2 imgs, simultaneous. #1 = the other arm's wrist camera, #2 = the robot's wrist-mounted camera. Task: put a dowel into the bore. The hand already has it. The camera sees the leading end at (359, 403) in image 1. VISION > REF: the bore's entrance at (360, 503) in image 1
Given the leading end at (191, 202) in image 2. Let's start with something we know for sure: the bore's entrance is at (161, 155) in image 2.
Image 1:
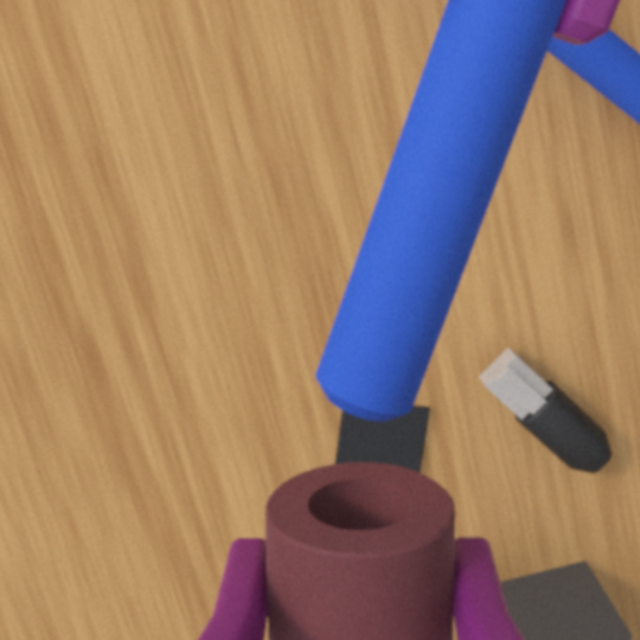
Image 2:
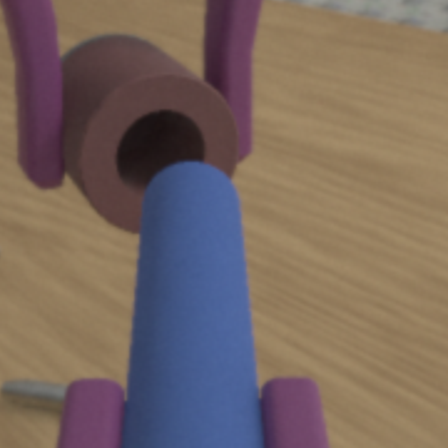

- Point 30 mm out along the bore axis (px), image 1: (359, 280)
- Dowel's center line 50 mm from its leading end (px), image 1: (494, 33)
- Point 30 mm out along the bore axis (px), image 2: (236, 228)
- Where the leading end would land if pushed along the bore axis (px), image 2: (162, 173)
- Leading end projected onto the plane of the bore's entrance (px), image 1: (359, 493)

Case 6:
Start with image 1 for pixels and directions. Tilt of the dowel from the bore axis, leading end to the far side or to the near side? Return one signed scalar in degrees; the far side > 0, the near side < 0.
-2

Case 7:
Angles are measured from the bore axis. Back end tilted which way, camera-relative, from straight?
Away from the camera.

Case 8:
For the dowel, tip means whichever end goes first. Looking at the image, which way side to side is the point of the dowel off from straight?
Left

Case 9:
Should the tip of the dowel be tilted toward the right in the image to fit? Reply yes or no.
yes

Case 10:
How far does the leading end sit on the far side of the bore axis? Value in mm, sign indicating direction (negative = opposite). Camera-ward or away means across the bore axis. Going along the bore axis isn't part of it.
3

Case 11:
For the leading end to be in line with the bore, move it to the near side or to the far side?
Near side
